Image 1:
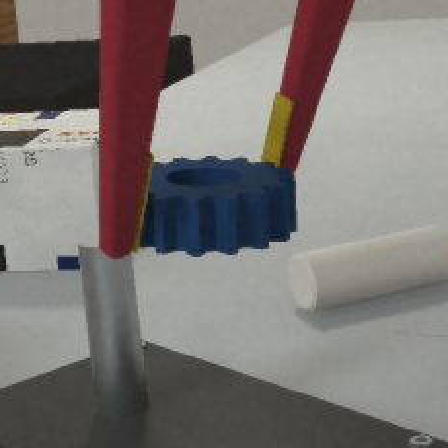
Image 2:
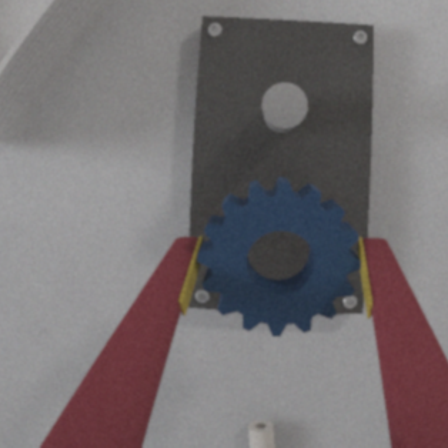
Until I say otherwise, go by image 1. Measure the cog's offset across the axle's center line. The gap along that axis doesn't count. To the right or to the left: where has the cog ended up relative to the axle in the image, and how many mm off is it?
To the right, 23.3 mm

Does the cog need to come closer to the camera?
No.

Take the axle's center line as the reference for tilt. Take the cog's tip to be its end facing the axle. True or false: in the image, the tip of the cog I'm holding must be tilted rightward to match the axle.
True

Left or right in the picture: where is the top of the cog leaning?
Right
